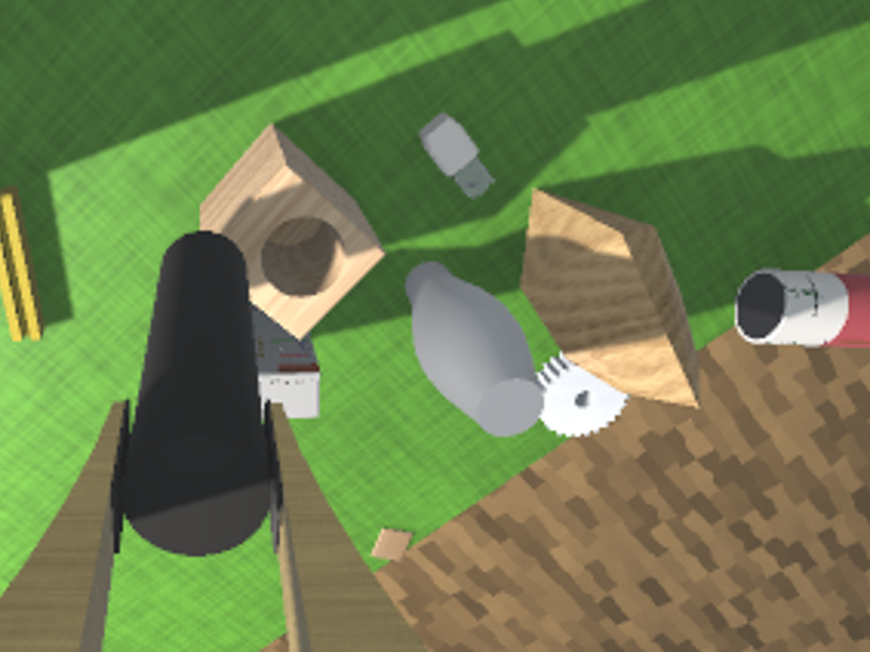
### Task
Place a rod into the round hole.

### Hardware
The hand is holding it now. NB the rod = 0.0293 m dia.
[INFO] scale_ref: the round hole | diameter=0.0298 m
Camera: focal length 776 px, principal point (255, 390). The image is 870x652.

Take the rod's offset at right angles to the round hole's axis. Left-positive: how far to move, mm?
-35 mm
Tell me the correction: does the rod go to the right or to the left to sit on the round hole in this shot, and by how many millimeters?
To the right, 35 millimeters
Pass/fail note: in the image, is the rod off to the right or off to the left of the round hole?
Off to the left
